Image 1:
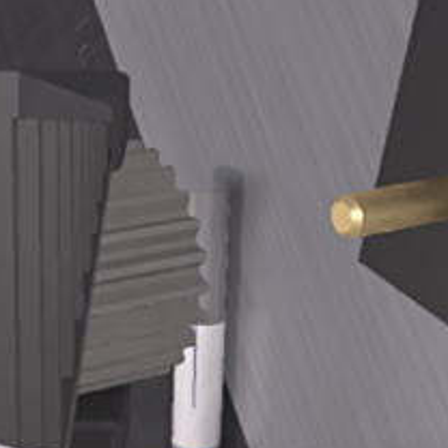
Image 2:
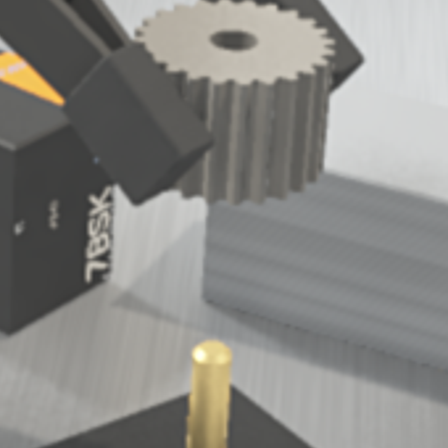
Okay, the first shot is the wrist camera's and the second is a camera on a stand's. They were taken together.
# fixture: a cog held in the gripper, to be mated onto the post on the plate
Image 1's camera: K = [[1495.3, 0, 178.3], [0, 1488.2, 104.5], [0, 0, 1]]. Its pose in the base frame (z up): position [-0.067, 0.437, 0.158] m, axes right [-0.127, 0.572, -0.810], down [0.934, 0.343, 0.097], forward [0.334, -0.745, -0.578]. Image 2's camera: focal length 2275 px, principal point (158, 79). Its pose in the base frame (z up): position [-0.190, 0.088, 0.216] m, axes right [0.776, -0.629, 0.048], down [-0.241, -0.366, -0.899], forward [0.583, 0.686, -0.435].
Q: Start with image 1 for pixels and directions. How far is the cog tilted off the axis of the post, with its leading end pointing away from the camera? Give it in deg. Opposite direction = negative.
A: 0
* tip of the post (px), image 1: (341, 217)
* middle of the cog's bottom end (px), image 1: (136, 255)
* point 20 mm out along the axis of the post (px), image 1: (222, 239)
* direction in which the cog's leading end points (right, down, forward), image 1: [0.81, -0.09, 0.58]
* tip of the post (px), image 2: (213, 348)
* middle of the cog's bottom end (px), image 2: (226, 158)
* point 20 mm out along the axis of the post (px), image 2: (220, 234)
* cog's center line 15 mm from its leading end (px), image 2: (232, 66)
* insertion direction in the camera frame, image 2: [-0.05, 0.90, 0.44]
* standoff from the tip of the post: 33.0 mm
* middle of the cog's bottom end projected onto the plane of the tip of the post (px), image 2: (212, 348)
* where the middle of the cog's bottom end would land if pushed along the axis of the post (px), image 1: (341, 217)

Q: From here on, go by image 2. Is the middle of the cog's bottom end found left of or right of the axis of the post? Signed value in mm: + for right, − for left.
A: 0.0

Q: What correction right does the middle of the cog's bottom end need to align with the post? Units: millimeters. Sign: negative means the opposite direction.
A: 0.0
